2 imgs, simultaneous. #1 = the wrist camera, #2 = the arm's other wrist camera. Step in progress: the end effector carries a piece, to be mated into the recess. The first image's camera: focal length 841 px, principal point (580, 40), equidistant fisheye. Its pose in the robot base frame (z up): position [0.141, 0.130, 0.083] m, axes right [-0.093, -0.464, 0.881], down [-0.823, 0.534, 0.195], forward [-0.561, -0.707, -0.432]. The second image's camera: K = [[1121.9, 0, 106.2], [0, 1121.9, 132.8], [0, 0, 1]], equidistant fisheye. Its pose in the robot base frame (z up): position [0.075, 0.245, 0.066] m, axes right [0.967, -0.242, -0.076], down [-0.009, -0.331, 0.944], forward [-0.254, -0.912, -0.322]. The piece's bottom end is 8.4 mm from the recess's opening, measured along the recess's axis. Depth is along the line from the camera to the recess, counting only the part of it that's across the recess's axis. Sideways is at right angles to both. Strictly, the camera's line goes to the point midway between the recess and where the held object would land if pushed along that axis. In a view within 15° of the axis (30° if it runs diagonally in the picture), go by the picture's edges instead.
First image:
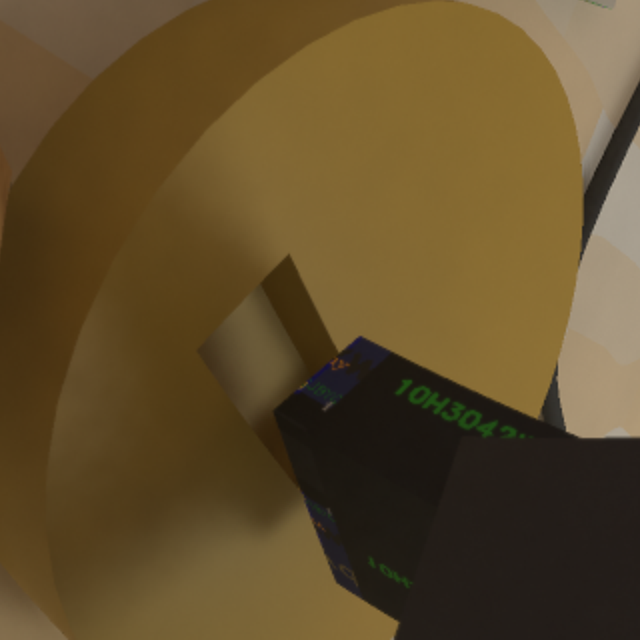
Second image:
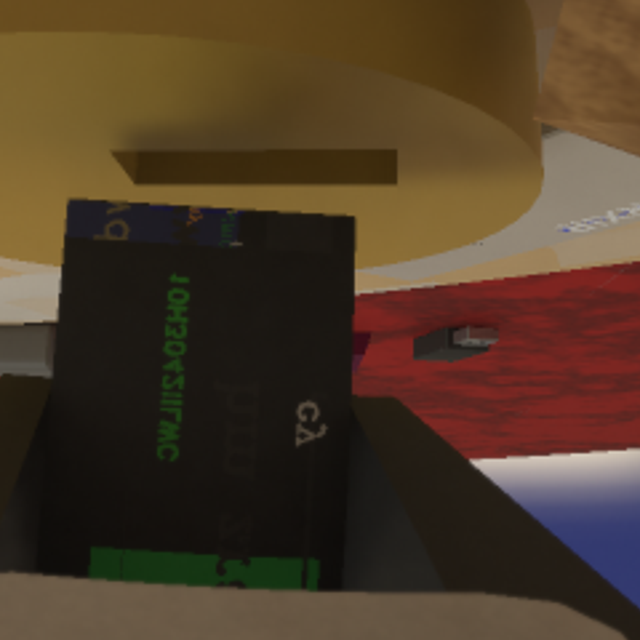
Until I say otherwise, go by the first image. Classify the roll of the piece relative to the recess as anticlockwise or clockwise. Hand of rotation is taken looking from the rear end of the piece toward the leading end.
clockwise
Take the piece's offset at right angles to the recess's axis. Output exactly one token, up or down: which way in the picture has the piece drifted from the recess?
down
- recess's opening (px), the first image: (299, 393)
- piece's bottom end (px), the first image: (343, 470)
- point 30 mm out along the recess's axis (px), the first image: (506, 503)
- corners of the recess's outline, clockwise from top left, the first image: (289, 252), (376, 422), (311, 504), (196, 350)
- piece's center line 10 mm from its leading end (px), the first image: (409, 508)
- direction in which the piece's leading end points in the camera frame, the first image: [-0.88, -0.20, 0.44]
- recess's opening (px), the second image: (258, 168)
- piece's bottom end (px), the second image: (209, 221)
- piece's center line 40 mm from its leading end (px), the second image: (189, 537)
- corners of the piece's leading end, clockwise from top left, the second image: (67, 197), (355, 215), (336, 243), (74, 226)
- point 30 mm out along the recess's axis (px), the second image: (247, 394)
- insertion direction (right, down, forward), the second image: [0.08, -0.94, 0.32]
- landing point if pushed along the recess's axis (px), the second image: (212, 159)
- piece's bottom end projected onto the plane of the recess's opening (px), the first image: (293, 440)
